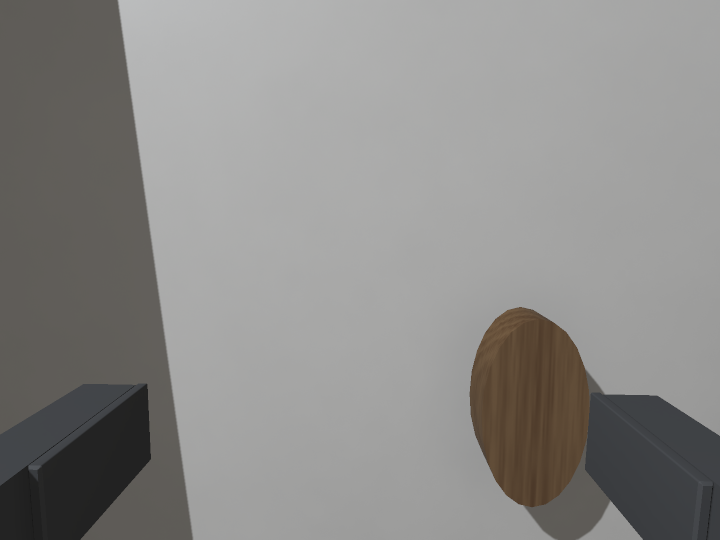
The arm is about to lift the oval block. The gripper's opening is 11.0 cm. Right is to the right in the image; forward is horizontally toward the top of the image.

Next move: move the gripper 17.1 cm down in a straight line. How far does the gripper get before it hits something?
All the way
